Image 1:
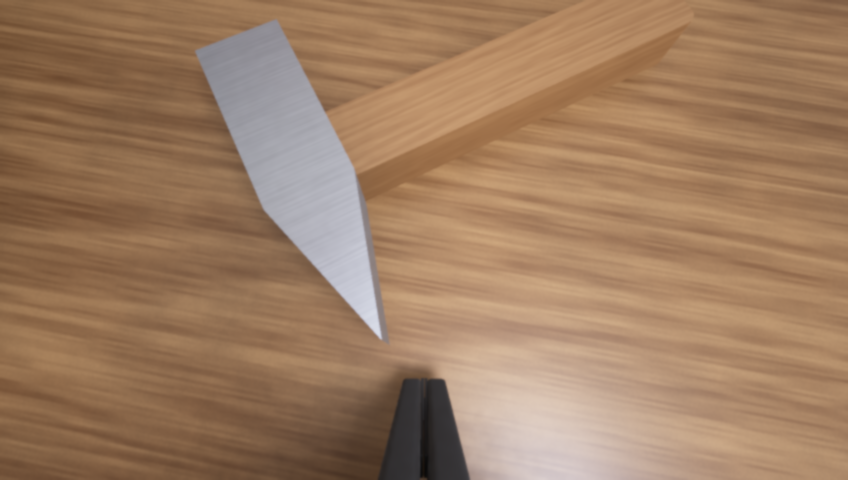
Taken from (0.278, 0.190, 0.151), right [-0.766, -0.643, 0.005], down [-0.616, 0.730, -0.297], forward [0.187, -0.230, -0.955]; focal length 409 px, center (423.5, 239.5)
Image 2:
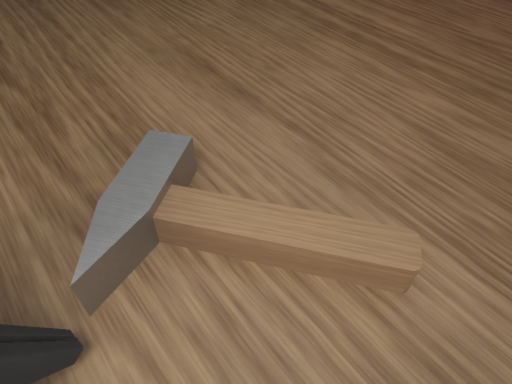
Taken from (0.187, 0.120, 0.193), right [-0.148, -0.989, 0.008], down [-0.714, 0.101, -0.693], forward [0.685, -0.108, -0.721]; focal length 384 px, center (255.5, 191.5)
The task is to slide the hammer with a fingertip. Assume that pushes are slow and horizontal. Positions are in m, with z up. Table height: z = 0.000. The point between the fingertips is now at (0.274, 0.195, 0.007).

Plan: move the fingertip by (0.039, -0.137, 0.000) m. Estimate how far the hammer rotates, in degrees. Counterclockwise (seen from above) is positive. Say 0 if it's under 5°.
10
